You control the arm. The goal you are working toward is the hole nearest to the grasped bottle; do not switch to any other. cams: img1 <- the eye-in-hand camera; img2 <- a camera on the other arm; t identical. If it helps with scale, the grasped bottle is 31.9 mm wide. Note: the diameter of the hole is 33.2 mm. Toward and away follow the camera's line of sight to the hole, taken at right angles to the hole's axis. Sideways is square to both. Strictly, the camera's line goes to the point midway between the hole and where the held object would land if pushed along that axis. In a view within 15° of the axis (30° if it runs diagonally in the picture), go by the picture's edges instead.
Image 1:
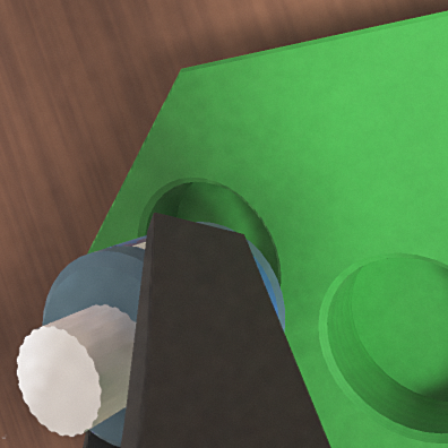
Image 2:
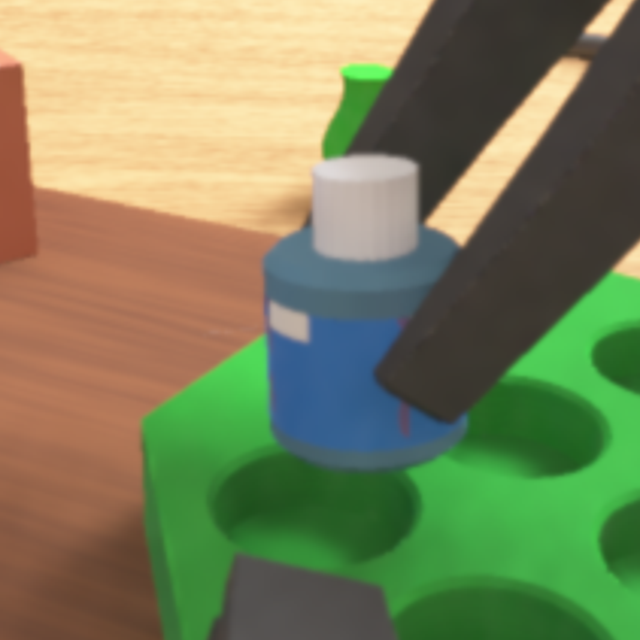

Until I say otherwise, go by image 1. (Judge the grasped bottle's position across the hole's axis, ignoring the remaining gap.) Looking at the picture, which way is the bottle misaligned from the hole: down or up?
Down

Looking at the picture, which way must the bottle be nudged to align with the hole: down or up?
Up

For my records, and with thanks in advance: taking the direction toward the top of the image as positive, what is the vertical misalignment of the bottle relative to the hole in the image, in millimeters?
-7.9 mm

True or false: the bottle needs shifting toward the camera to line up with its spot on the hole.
False

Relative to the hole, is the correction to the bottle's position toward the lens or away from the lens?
Away from the lens

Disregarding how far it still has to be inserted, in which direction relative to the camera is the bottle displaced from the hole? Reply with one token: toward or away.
toward

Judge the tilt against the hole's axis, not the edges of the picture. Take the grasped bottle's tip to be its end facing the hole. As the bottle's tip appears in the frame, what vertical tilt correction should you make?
Tip tilted up

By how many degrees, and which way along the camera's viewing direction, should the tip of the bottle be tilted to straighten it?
7° toward the camera

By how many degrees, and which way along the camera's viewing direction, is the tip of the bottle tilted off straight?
7° away from the camera

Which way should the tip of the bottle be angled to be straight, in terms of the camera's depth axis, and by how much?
Toward the camera, 7°
